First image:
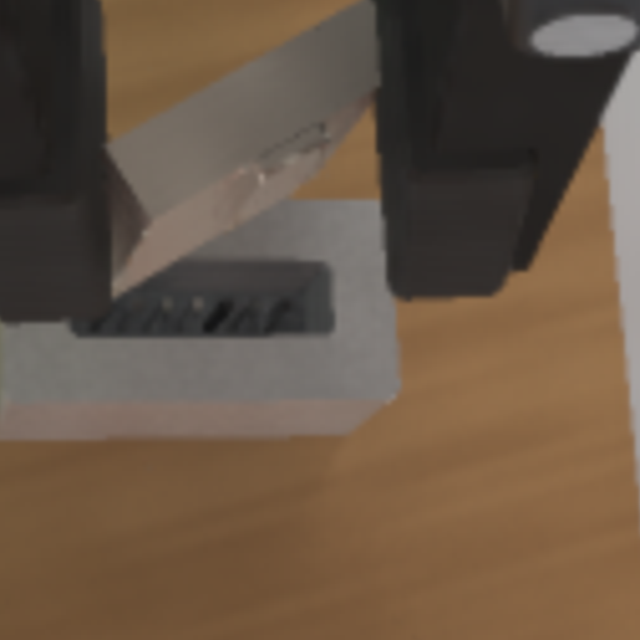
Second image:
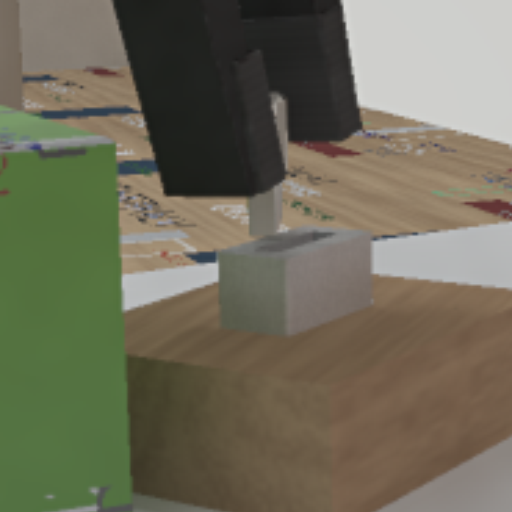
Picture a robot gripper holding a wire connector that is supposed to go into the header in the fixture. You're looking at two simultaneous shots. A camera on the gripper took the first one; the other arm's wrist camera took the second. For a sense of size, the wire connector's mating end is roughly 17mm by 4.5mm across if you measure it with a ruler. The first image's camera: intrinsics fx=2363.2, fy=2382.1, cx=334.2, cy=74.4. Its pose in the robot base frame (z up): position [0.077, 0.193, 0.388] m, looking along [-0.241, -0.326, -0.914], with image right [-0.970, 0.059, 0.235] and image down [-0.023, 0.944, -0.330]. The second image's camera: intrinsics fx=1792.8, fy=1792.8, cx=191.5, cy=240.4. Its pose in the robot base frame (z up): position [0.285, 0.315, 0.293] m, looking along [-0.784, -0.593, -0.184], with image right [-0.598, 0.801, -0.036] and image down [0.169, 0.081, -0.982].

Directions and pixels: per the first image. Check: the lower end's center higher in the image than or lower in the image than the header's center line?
Higher
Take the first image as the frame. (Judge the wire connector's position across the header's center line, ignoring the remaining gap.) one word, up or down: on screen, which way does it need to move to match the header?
down
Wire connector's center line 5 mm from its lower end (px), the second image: [265, 197]
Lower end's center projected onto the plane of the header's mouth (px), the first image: [190, 217]
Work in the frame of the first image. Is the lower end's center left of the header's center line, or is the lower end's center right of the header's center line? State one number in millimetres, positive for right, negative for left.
-0.9
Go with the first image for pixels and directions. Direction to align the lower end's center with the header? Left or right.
Right
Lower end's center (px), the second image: [266, 227]
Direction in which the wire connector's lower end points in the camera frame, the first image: [-0.23, 0.33, 0.91]
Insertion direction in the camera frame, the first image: [-0.23, 0.33, 0.91]
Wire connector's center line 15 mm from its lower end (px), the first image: [241, 138]
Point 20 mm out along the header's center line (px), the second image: [293, 118]
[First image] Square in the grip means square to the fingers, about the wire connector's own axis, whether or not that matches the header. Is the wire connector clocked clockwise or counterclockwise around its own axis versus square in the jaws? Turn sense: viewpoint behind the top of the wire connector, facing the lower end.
Counterclockwise
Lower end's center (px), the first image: [195, 209]
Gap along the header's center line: 2.0 mm
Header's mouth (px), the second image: [296, 241]
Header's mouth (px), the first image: [202, 297]
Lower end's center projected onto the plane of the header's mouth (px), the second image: [266, 239]
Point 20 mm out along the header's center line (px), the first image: [265, 212]
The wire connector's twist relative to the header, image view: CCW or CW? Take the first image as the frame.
CCW
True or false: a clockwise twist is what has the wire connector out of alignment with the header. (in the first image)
False
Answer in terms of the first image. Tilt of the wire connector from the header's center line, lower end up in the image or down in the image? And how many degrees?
0 deg
